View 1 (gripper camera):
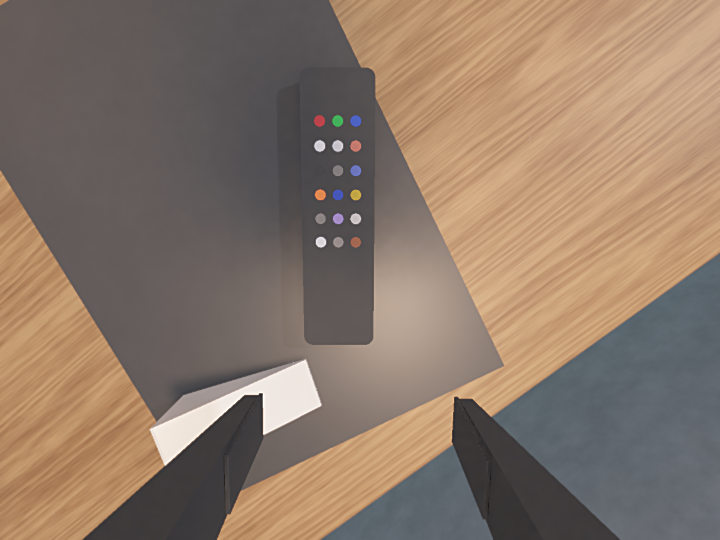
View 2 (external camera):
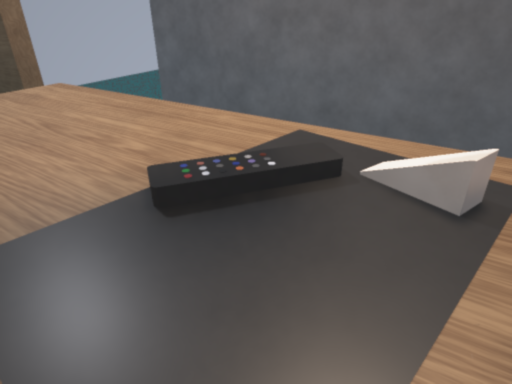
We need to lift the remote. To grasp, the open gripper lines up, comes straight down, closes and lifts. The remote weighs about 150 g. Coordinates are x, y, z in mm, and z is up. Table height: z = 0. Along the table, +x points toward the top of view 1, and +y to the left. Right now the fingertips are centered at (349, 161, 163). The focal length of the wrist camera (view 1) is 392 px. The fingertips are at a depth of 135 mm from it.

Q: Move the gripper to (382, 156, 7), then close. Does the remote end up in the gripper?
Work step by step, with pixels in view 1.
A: Open fingertips: (322, 264) and (411, 265)
Their height above the table: 7 mm
Way in: a finger hits the remote at (319, 254).
Answer: No

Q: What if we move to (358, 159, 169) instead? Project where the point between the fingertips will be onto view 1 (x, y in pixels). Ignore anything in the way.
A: (364, 399)

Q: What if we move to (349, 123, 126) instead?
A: (445, 373)
